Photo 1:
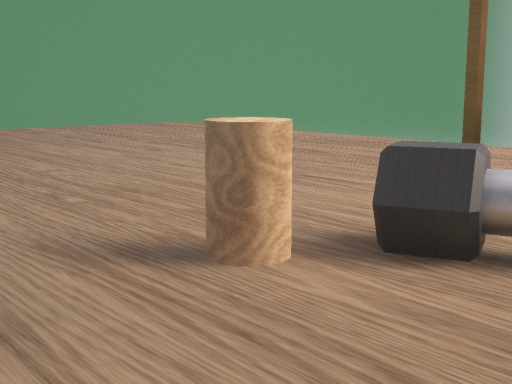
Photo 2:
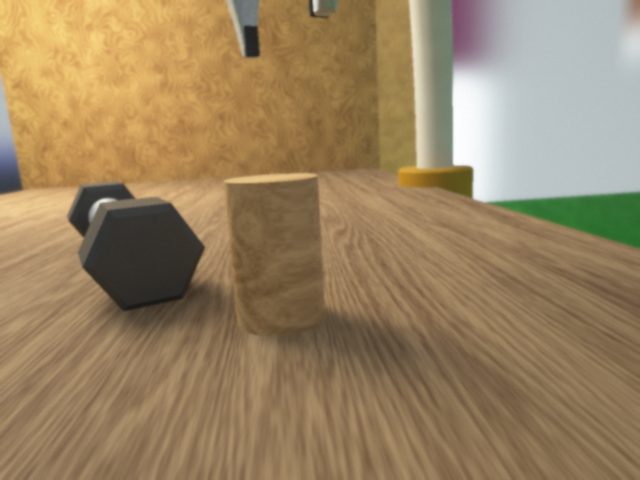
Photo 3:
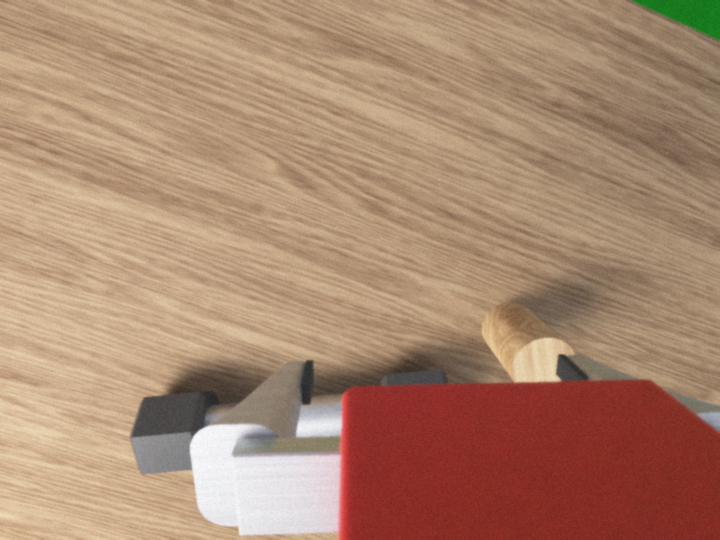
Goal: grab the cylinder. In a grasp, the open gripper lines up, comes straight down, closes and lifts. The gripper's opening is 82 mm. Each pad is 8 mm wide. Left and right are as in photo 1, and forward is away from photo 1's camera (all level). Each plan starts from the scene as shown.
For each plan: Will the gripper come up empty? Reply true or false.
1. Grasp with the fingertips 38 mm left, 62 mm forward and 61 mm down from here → false
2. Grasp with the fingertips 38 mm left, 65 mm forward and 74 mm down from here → false
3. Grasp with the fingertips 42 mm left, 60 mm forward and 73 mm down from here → false
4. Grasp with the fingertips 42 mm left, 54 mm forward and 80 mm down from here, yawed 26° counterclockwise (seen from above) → false
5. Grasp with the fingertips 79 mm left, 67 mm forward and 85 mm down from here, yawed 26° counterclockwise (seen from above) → true
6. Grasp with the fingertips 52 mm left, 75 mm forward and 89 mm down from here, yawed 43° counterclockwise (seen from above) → true
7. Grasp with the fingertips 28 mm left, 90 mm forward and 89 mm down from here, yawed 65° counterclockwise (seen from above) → true
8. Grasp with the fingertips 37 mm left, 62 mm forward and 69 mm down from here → false
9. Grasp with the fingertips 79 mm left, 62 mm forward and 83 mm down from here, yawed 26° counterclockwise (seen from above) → true
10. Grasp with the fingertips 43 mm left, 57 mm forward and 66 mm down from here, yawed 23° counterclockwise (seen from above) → false
